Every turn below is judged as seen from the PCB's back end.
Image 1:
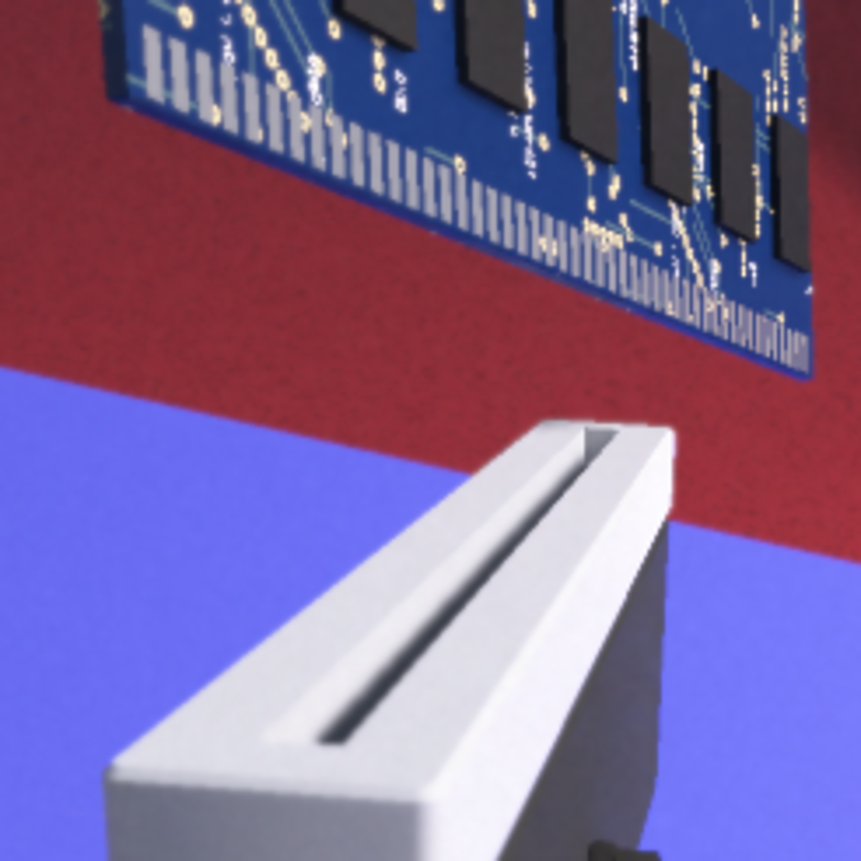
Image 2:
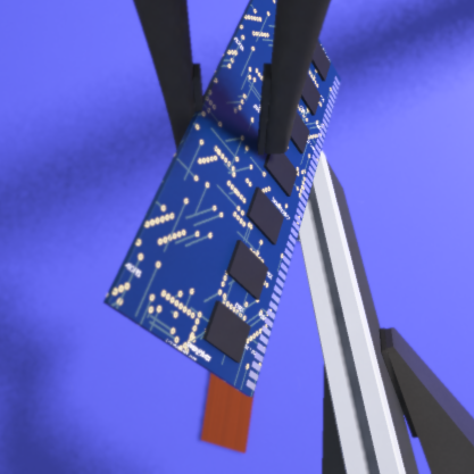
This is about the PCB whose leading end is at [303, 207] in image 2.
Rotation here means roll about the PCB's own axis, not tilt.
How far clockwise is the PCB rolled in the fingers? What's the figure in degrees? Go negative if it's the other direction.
22
